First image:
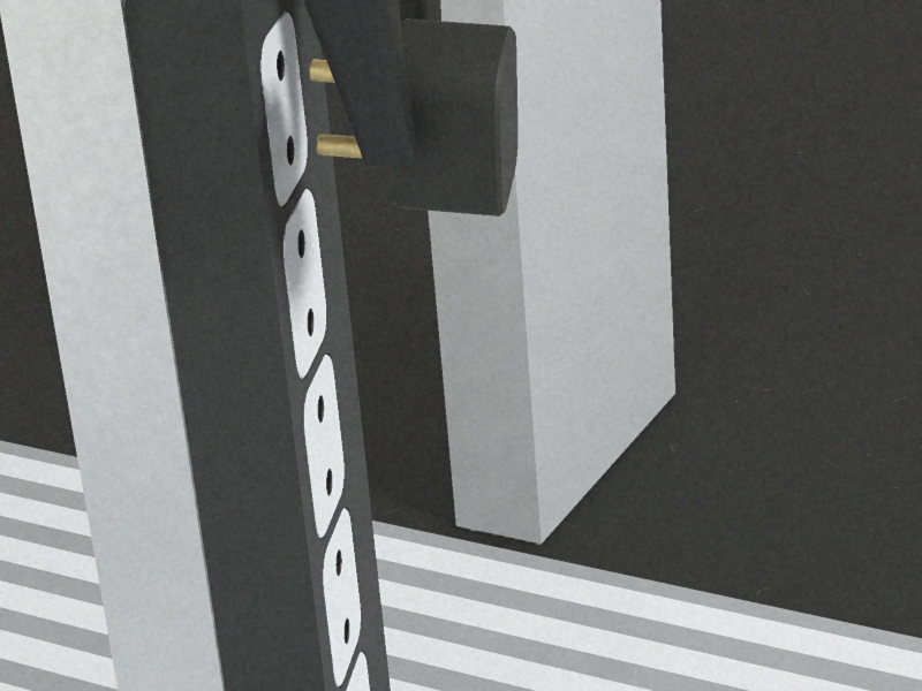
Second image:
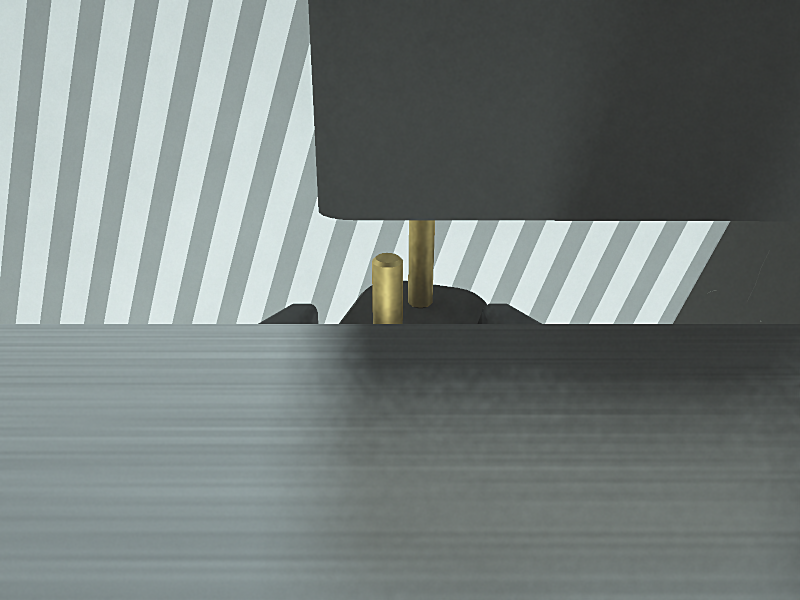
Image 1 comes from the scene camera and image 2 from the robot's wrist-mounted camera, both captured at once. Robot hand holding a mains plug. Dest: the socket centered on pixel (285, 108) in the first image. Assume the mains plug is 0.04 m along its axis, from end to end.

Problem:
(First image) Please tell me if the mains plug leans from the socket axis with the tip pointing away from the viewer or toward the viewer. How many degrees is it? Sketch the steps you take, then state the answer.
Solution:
Tip at [314, 107]
30 mm back along its center line: [459, 118]
If it were straight, that would be at [459, 105]
The difference has a component of 0.8 px away from the viewer
At about 0.9 px/mm, that's 0.8 / 0.9 = 0.9 mm
Its tail end leans asin(0.9 / 30) = 2° that way, so its tip points toward the viewer
Answer: 2 degrees toward
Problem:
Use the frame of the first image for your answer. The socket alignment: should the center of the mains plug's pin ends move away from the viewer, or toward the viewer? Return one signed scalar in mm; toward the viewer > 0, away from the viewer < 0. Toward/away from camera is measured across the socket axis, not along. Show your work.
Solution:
The first image: tip at [314, 107], socket at [285, 108]
The second image: tip at [406, 232], socket at [494, 161]
Let g be the gap along the axis, d the offset away from the first image's camera, and s the offset downward in the first image
s ≈ -0.1 mm
In the first image it looks 5.8 mm out along the axis: 0.97 g + 0.25 d = 5.8
In the second image it looks -12.5 mm across the axis (right is positive): 0.87 d - 0.49 s = -12.5
Solving: g = 9.7 mm, d = -14.4 mm
Answer: -14.4
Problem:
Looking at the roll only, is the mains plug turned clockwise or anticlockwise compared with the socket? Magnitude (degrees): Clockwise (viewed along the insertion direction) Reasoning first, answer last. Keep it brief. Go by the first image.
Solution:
Across its tip, its midline runs from [309, 61] to [318, 152]
Matched to the socket, that would run from [313, 53] to [315, 160]
So it's rolled about 16° anticlockwise
Answer: 16 degrees anticlockwise
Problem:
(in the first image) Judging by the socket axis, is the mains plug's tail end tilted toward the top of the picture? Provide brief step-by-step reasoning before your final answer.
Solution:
Tip at [314, 107]
30 mm back along its center line: [459, 118]
If it were straight, that would be at [459, 105]
The difference has a component of 13.1 px toward the bottom of the picture
At about 5.0 px/mm, that's 13.1 / 5.0 = 2.6 mm
Its tail end leans asin(2.6 / 30) = 5° that way, so its tip points toward the top of the picture
Answer: no
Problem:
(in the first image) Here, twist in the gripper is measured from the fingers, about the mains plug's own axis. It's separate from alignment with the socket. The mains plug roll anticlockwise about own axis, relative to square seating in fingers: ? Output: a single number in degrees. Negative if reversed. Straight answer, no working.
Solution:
17
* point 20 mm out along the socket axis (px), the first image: [378, 107]
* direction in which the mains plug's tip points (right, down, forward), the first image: [-0.99, -0.09, 0.14]
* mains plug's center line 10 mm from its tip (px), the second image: [405, 290]
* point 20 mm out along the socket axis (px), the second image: [486, 282]
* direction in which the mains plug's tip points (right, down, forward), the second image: [0.01, -0.88, -0.48]
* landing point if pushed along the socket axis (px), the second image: [406, 168]
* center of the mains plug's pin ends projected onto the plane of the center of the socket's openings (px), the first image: [267, 108]
